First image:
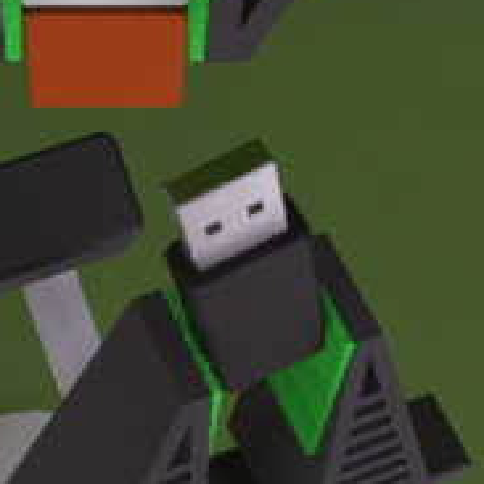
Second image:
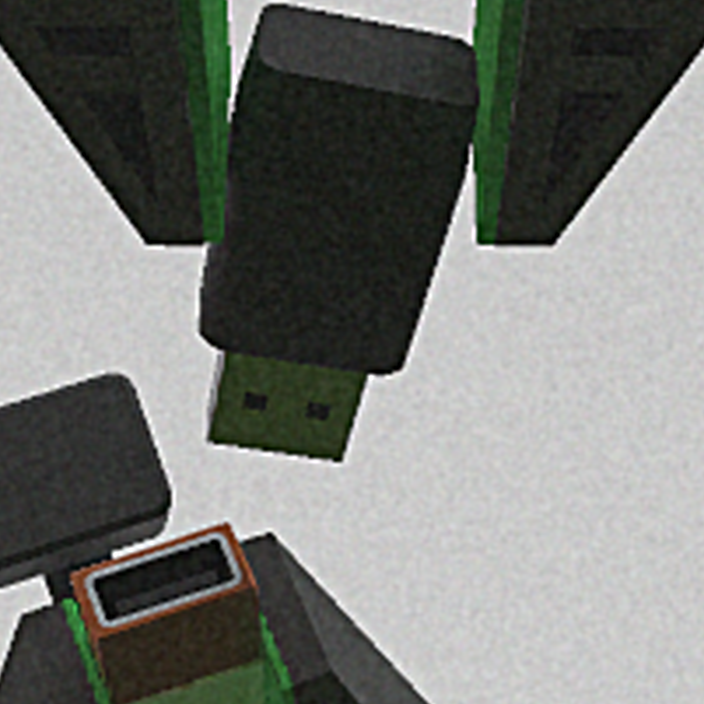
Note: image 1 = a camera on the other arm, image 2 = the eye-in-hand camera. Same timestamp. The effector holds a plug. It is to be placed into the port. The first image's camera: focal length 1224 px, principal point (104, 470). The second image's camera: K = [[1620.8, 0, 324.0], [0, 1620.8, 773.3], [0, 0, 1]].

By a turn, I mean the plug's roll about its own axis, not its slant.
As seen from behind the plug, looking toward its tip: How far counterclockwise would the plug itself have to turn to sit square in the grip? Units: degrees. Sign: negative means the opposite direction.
-1
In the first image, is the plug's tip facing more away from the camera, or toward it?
toward
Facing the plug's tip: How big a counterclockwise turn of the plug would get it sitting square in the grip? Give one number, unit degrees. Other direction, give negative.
1
